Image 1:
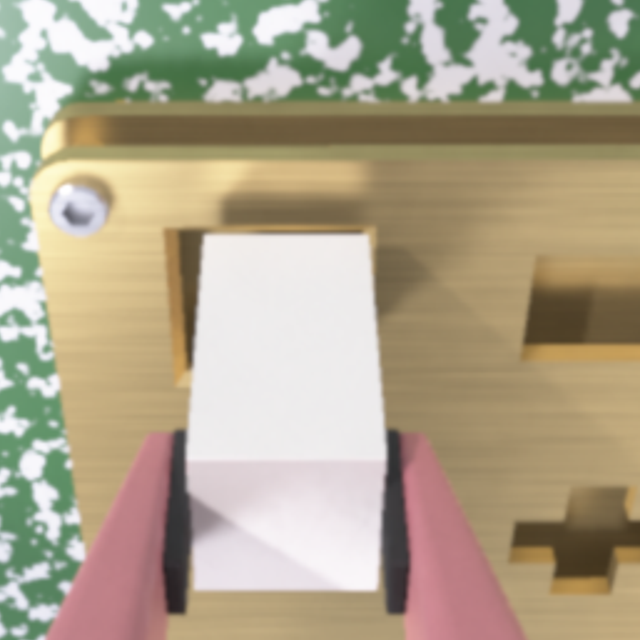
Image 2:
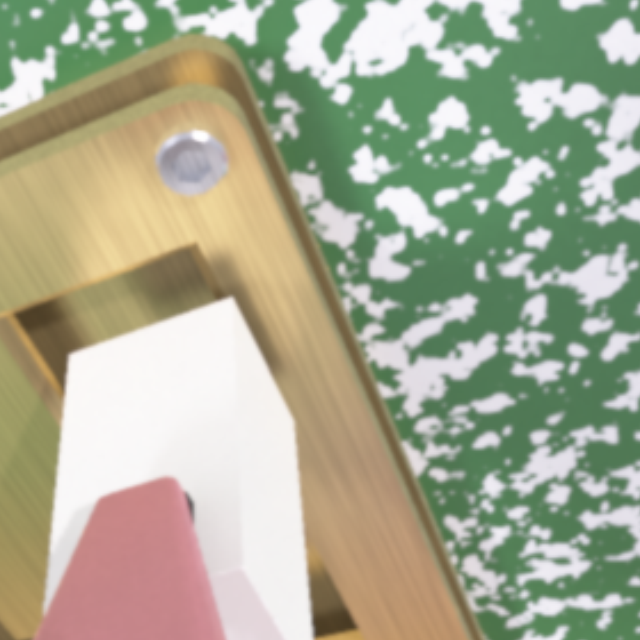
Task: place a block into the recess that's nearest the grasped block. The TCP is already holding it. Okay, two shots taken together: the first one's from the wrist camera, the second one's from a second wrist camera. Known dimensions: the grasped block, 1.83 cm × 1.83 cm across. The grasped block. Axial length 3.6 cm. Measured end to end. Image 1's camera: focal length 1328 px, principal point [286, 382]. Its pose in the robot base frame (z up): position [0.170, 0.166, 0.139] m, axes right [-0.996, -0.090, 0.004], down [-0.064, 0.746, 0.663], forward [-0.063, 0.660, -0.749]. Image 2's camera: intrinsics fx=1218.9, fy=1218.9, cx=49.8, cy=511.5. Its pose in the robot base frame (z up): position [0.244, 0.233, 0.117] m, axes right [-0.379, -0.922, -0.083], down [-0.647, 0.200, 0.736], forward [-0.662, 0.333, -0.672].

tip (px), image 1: [286, 300]
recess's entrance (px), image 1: [270, 310]
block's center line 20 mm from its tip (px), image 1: [286, 417]
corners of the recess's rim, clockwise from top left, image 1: [176, 237], [363, 236], [357, 378], [185, 378]
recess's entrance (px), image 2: [136, 363]
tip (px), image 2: [183, 387]
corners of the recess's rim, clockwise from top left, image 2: [4, 323], [189, 256], [263, 401], [91, 454]
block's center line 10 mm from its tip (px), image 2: [183, 452]
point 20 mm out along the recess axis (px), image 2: [129, 494]
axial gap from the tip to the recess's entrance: 4.2 mm
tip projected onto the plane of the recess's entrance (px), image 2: [183, 362]
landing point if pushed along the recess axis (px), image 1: [286, 278]
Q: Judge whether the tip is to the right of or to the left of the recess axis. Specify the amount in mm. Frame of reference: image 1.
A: 1.9 mm right
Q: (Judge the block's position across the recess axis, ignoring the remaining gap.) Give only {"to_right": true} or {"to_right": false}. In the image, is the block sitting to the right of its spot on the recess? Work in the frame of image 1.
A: {"to_right": true}
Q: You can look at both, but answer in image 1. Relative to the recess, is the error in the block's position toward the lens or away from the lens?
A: Toward the lens
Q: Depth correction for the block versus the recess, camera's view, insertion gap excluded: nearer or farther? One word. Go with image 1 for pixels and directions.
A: farther
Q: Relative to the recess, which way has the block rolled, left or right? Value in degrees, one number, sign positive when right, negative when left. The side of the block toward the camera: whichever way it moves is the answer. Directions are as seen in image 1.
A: 0
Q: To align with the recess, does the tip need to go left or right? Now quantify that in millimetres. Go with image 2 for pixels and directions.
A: 5.2 mm left
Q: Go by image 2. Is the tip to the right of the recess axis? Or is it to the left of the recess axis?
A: right
